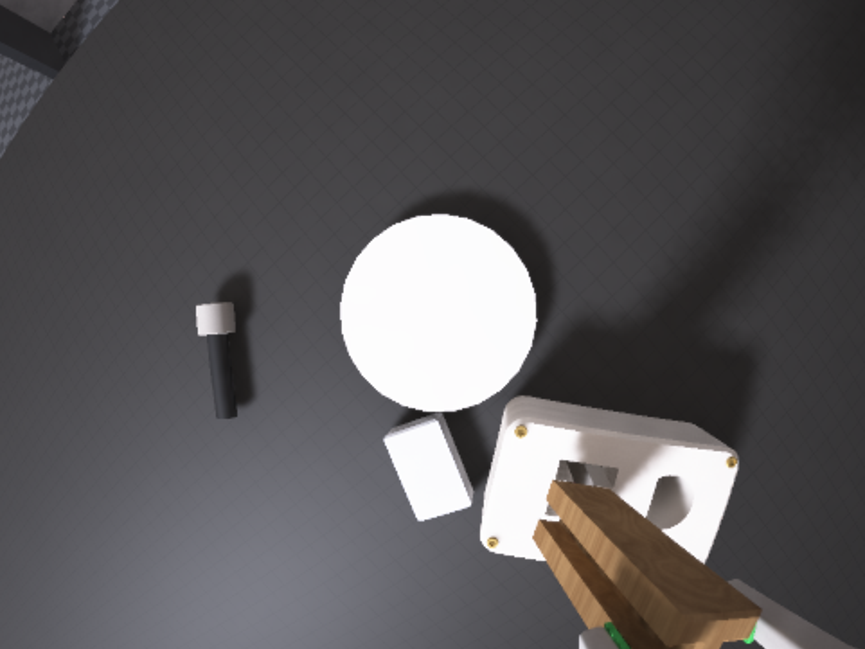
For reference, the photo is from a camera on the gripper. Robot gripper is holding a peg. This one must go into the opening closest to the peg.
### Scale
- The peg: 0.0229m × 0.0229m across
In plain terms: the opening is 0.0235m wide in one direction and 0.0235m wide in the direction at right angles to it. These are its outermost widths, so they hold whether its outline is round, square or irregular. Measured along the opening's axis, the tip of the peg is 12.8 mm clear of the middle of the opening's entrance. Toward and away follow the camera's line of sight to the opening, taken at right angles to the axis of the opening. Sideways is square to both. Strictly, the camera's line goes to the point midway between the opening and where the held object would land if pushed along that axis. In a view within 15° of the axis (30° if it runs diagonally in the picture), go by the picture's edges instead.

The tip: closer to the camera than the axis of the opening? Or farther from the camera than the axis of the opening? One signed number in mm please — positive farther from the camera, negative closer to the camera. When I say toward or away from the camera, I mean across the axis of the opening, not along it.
0.3
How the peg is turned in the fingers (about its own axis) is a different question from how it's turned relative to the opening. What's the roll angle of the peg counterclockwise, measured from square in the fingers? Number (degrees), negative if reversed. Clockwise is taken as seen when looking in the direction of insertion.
-22
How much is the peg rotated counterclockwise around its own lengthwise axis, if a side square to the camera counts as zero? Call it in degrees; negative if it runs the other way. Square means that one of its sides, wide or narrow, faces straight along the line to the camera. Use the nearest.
35
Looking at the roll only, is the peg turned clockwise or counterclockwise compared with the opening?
clockwise
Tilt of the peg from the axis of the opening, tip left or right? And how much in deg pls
12 degrees left
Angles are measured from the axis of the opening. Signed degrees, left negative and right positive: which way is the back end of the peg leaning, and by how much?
+12°
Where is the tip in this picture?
(570, 512)
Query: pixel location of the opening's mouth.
(582, 492)
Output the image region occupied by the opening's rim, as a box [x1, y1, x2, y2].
[546, 459, 617, 523]
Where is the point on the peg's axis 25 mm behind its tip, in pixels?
(596, 541)
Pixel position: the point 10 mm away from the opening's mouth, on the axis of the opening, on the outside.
(585, 502)
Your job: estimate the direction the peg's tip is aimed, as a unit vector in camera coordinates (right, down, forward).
[-0.04, 0.07, 1.00]
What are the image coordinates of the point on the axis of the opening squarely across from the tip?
(587, 505)
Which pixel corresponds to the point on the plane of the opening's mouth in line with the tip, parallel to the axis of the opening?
(566, 499)
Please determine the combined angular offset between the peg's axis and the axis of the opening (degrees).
12
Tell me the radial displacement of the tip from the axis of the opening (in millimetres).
6.5
